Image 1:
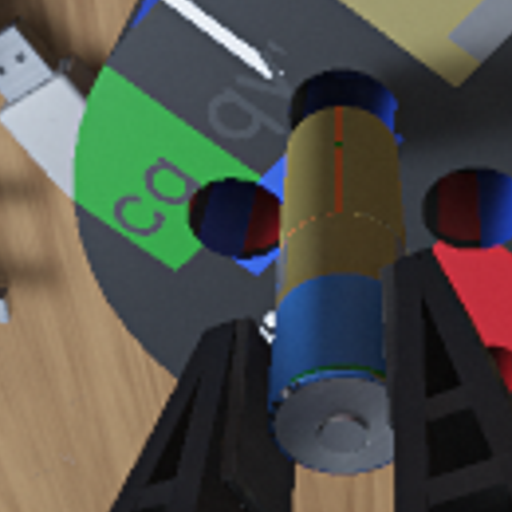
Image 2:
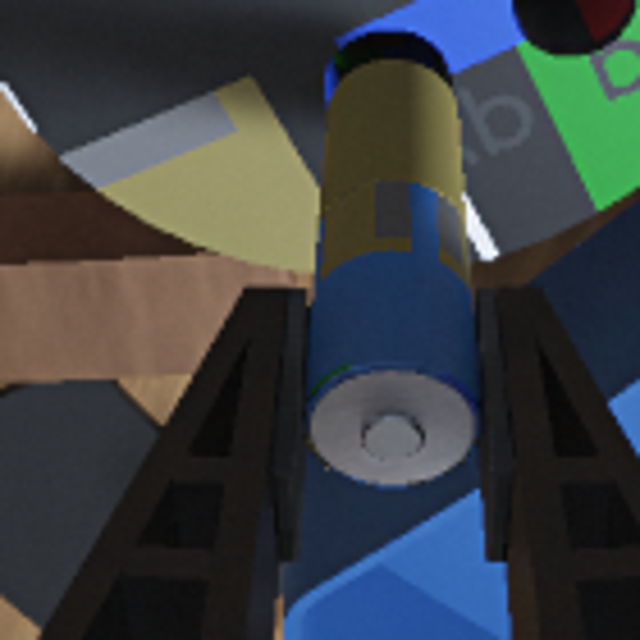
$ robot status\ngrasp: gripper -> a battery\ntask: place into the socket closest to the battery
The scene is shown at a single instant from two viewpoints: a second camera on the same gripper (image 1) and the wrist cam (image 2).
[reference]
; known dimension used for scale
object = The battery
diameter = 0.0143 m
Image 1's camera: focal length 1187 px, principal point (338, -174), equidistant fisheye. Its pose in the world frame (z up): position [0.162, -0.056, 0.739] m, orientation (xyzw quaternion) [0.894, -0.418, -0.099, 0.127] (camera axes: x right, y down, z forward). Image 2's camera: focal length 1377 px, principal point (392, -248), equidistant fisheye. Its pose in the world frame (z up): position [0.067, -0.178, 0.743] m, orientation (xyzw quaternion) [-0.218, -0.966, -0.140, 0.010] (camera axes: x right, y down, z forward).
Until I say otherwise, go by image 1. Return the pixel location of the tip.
(342, 153)

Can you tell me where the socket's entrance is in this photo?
(343, 116)

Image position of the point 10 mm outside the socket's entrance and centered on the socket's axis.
(337, 158)

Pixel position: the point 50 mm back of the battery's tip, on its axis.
(343, 427)

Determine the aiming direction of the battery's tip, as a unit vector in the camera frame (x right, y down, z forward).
[0.00, -0.27, 0.96]

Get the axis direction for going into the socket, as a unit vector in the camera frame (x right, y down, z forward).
[0.07, -0.31, 0.95]

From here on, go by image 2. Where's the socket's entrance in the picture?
(387, 85)

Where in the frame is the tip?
(392, 114)

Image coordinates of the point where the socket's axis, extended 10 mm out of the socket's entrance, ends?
(394, 130)

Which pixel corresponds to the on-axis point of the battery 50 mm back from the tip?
(392, 429)

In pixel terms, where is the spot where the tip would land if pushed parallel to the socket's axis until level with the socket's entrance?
(387, 79)

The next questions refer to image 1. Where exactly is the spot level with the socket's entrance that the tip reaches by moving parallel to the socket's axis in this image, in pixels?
(346, 120)

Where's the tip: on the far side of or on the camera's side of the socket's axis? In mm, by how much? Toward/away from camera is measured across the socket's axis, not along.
Far side, 0.6 mm

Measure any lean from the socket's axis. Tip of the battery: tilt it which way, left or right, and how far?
3.8° to the right

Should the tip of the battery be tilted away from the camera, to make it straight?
No

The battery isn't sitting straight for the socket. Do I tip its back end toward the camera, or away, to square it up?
Away

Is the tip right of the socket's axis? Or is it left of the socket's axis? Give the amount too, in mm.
Right, 0.5 mm

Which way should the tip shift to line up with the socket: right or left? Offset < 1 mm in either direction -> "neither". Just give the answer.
neither

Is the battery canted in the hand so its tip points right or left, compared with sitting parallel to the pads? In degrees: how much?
0.0°
